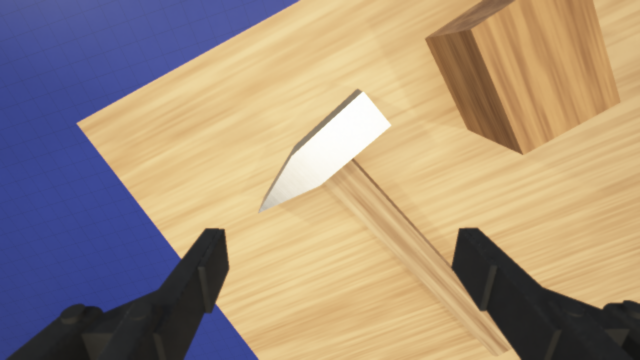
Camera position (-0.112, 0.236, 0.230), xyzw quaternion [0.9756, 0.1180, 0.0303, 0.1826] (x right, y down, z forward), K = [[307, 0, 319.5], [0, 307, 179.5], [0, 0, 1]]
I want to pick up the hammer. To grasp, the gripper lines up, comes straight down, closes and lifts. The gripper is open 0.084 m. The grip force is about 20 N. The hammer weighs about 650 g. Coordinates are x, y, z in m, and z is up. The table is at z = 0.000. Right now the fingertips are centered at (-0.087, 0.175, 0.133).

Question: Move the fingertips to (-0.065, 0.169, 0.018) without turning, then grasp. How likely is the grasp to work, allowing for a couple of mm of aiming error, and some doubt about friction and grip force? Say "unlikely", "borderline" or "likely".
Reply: unlikely
